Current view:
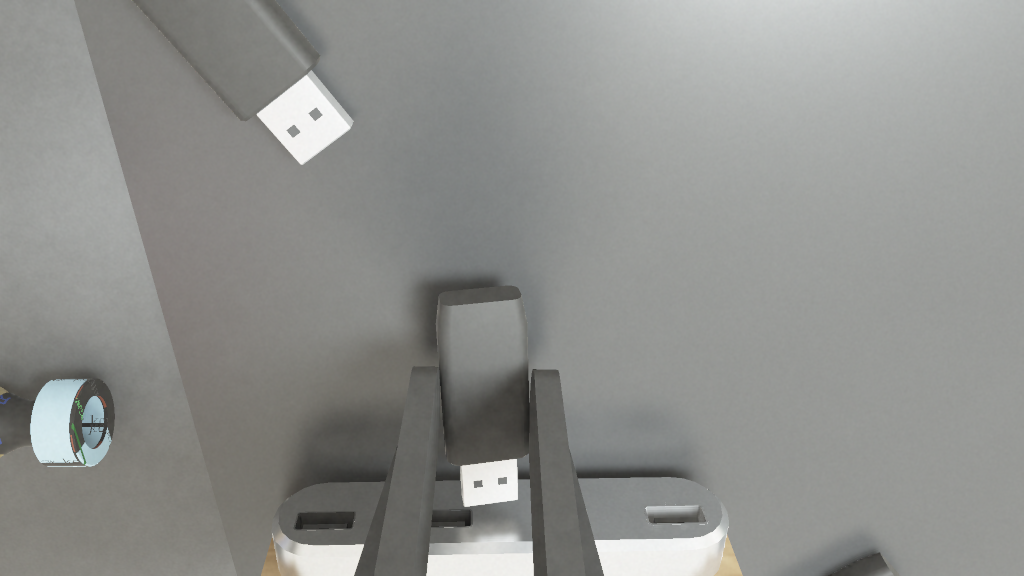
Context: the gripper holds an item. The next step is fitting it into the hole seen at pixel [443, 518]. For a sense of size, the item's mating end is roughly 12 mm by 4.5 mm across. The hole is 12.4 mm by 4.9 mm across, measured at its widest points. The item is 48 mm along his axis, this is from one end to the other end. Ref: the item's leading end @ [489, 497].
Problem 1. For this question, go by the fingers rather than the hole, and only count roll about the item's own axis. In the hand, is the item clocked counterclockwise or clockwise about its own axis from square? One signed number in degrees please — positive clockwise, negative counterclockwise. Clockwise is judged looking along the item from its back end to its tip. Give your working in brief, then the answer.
Across its tip, its midline runs from [462, 501] to [516, 494]
Square in the fingers, that would run from [462, 498] to [517, 496]
So it's rolled about 9° counterclockwise
So: -9
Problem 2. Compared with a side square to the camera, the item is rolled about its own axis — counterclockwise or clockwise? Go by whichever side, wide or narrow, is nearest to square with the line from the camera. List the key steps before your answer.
Across its tip, its midline runs from [462, 501] to [516, 494]
Square to the camera, that would run from [462, 499] to [517, 496]
So it's rolled about 7° counterclockwise
So: counterclockwise
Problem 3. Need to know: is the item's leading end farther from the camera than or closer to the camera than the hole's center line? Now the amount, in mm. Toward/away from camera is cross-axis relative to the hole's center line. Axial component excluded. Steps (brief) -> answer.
Tip at [489, 497], hole at [443, 518]
Gap along the axis ≈ 5.2 mm
Pushed straight in, it lands at [489, 515]
Its miss has a component of 2.1 px farther from the camera
Scale that way ≈ 3.29 px/mm
Offset = 2.1 / 3.29 = 0.6 mm
So: 0.6 mm farther
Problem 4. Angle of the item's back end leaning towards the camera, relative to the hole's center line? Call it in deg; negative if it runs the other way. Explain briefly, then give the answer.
If it were straight, the item would be seen about 47° from end-on
It's seen about 53° from end-on
Its back end leans 53 - 47 = 6° farther from the camera, so its tip points closer to the camera
So: -6
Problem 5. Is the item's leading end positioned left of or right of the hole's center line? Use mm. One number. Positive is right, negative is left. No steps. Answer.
10.3
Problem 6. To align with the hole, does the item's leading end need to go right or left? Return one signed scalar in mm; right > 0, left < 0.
-10.3
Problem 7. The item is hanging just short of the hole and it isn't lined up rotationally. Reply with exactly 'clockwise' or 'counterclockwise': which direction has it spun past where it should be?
counterclockwise
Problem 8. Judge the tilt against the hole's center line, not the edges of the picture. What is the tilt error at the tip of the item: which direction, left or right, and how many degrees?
Right, 2°
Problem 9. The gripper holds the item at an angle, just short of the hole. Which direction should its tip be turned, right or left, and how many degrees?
Left, 2 degrees
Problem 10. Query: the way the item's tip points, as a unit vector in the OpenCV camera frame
[0.03, 0.92, 0.39]
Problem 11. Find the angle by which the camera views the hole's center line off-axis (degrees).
45
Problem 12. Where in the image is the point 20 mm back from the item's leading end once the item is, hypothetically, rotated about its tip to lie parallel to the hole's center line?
[490, 425]
